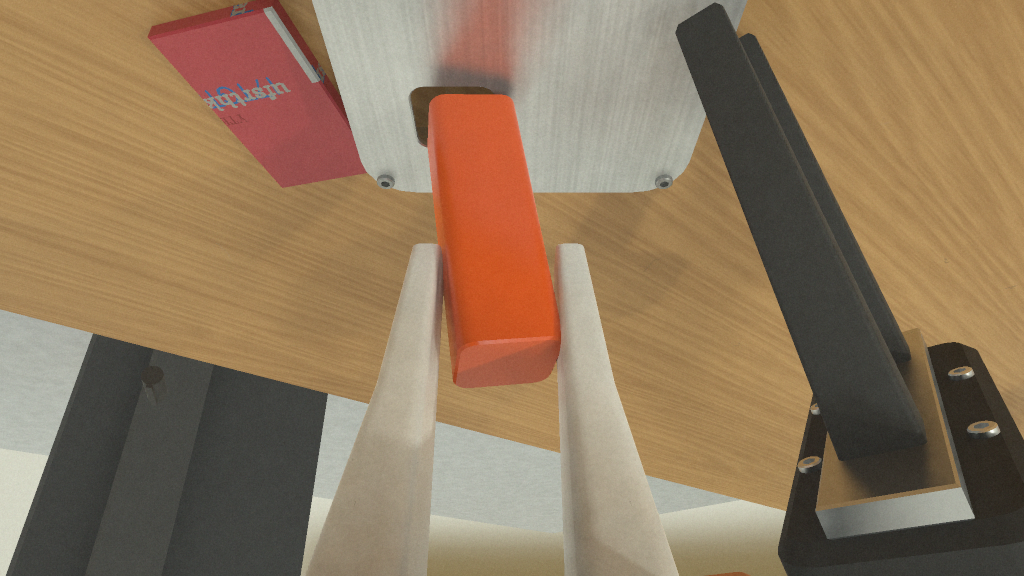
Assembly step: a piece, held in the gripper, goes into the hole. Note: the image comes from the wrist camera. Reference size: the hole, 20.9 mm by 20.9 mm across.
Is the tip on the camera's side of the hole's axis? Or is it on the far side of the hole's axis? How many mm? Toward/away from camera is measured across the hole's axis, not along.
Camera's side, 2.5 mm
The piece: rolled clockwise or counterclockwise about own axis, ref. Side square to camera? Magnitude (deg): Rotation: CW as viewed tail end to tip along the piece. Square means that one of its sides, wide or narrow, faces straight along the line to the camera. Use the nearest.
Clockwise, 11°
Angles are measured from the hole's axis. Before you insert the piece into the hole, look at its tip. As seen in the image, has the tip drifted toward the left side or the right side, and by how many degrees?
The left side, 8 degrees
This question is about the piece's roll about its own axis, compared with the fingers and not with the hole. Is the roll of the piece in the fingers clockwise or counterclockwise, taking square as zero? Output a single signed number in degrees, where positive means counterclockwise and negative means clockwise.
-8
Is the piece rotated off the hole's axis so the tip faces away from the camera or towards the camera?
Away
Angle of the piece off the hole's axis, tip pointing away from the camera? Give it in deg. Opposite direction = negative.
2
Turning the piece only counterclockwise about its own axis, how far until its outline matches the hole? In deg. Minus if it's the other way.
8
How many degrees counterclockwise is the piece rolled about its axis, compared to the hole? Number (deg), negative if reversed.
-8
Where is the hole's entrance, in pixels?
(454, 119)
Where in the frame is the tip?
(469, 125)
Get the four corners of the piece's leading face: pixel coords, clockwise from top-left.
(431, 94), (513, 94), (503, 152), (428, 153)
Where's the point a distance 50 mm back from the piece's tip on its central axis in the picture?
(496, 297)
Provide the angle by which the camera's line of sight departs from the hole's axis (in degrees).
46°
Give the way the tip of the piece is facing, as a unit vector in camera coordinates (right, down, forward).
[-0.15, -0.85, 0.51]
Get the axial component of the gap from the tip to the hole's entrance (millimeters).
4.1 mm
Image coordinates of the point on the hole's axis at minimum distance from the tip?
(454, 131)
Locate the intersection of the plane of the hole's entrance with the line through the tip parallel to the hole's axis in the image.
(470, 113)
